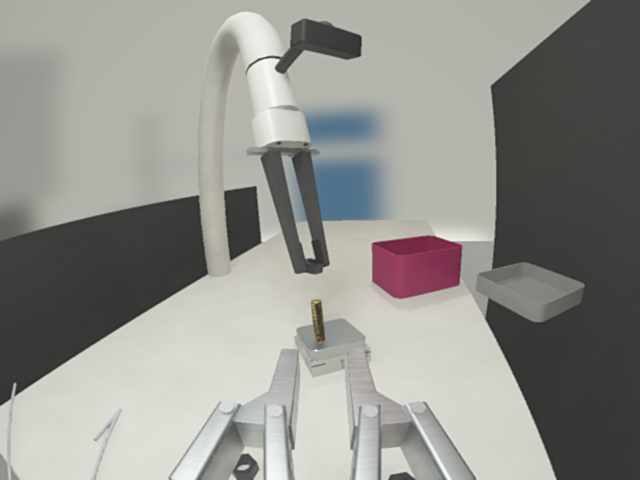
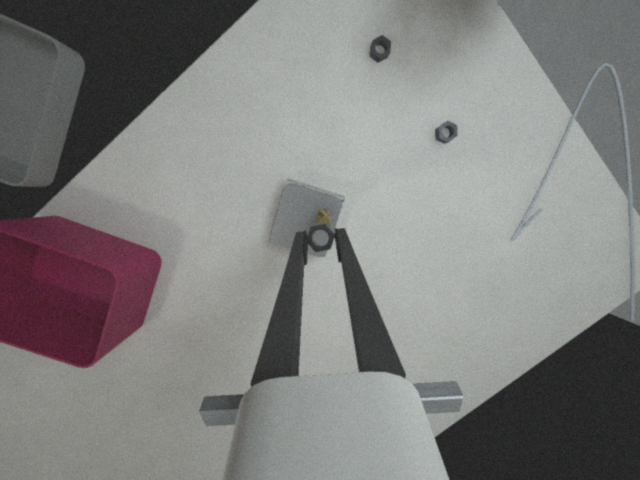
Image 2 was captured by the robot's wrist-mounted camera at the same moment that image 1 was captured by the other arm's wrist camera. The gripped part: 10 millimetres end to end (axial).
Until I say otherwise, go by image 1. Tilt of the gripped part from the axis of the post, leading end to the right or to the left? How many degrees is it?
13 deg left
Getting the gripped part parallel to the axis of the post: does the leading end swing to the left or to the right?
right
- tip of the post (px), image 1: [316, 300]
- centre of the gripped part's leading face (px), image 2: [321, 237]
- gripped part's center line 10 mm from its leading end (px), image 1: [313, 261]
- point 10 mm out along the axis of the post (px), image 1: [315, 291]
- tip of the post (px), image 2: [323, 223]
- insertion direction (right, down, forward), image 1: [0.09, 0.99, 0.14]
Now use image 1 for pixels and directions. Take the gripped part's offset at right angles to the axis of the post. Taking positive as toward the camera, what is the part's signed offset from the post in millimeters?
-5.3 mm
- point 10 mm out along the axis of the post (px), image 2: [323, 225]
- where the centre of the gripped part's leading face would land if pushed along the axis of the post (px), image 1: [314, 299]
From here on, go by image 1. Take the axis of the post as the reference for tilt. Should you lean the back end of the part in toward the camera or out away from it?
away
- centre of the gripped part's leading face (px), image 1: [311, 270]
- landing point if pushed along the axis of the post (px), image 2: [321, 228]
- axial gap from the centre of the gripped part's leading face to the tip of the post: 30.3 mm
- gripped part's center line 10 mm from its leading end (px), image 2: [320, 238]
